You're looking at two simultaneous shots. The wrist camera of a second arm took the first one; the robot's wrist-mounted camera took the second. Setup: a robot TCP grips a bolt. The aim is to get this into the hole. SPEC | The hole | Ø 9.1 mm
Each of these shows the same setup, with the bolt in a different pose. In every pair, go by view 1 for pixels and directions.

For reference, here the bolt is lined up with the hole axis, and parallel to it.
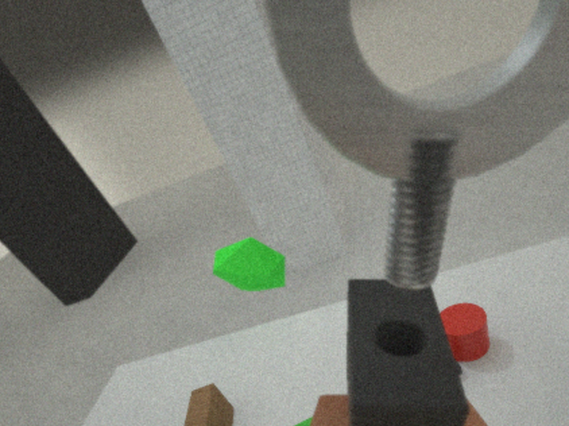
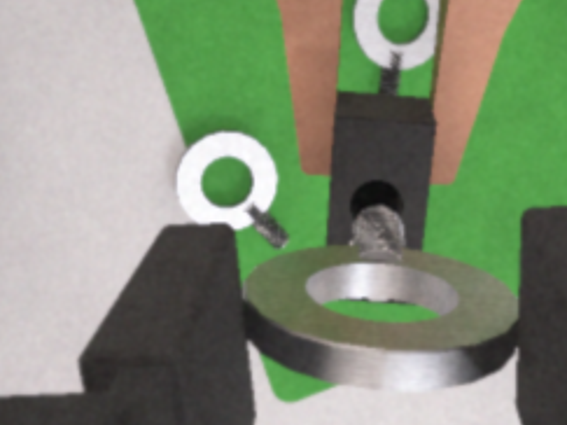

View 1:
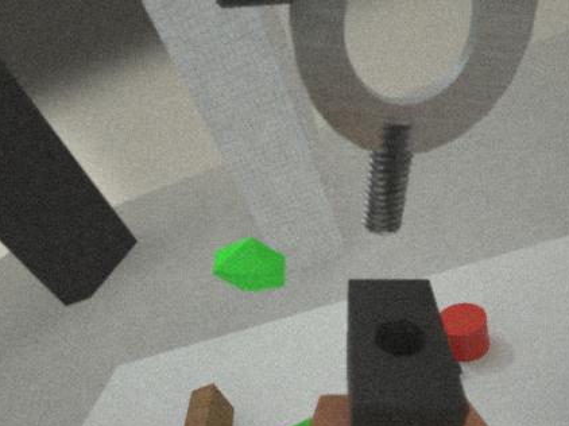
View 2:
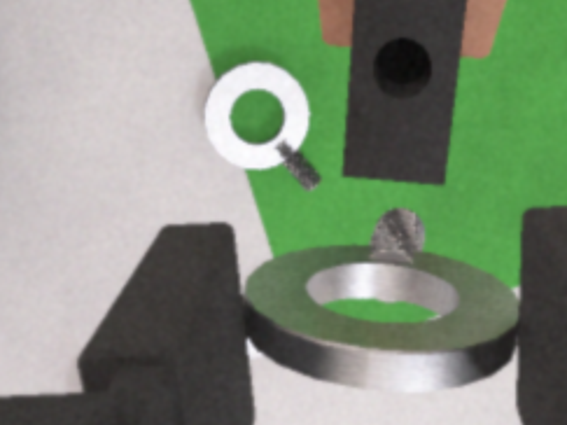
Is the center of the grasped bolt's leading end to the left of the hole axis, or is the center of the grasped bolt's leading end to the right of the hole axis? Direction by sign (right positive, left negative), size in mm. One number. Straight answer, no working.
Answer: -5.6

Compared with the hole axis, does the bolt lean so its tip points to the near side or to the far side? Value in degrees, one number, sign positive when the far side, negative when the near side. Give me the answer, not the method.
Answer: -0.6

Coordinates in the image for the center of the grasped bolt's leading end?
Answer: x=381, y=227

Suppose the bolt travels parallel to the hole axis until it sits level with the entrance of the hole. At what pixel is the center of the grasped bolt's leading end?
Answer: x=378, y=263

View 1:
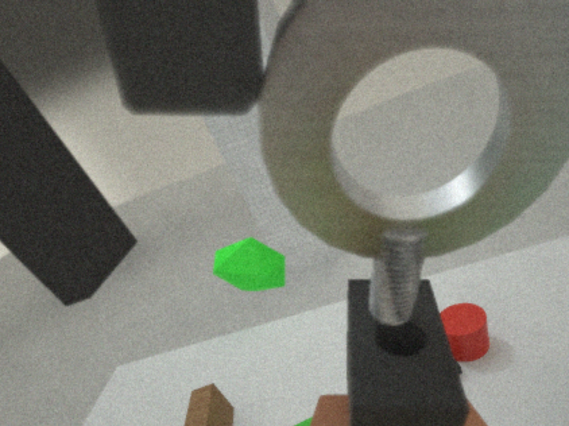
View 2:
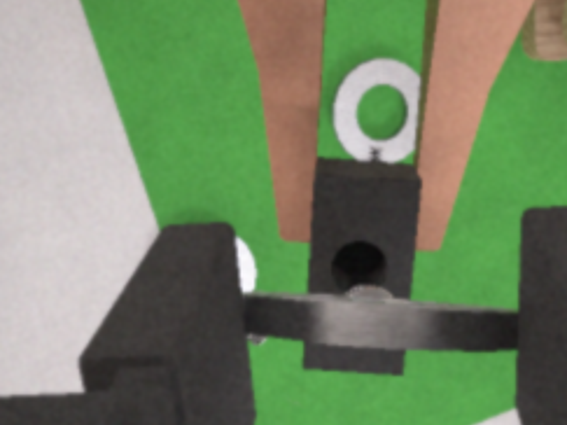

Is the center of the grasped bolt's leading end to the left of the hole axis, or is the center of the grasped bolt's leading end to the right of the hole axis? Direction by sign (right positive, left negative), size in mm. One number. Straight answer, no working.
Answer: -2.3

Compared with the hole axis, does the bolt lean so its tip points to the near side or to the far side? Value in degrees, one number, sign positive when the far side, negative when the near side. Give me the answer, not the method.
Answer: 13.7

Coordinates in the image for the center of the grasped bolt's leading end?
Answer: x=390, y=308

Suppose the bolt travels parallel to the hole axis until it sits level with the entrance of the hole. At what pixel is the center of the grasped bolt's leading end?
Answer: x=390, y=312

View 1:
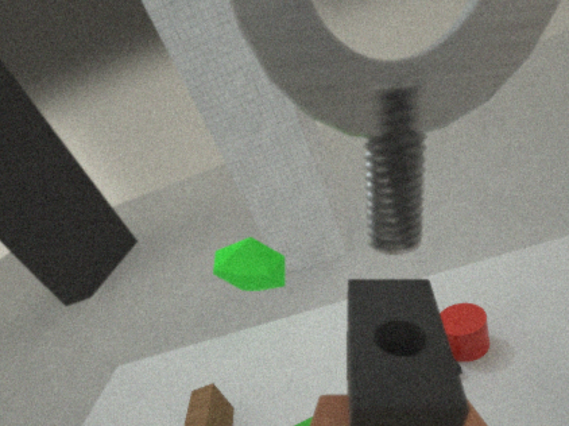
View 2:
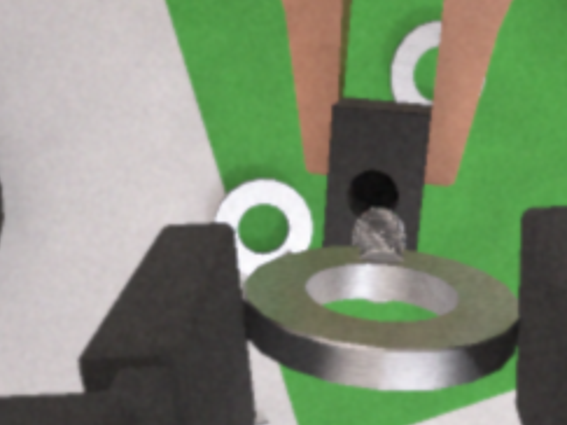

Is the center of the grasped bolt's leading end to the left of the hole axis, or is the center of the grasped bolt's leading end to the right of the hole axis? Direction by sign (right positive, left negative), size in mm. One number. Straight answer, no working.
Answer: -2.7

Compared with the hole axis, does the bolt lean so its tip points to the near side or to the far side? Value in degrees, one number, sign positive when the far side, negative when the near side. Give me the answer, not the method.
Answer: -4.7

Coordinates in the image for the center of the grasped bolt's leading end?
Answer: x=394, y=243

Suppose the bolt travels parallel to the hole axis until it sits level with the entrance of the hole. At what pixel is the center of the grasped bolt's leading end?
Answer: x=385, y=327
